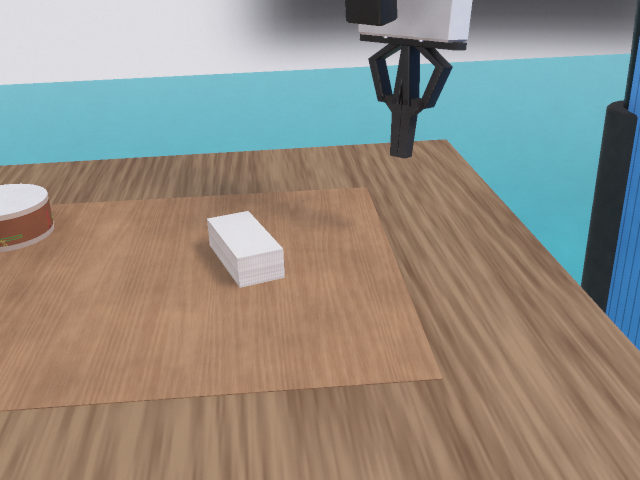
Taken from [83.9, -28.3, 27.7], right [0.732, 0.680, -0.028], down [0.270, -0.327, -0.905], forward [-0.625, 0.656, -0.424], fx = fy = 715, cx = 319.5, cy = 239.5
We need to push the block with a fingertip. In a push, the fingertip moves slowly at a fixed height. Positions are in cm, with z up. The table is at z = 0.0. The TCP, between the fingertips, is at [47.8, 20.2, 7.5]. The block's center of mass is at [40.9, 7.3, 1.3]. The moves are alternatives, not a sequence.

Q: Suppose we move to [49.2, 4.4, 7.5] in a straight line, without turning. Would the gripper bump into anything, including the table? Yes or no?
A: No

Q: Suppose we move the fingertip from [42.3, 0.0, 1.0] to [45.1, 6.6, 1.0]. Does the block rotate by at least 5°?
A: Yes.

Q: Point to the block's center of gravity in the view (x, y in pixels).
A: [244, 246]
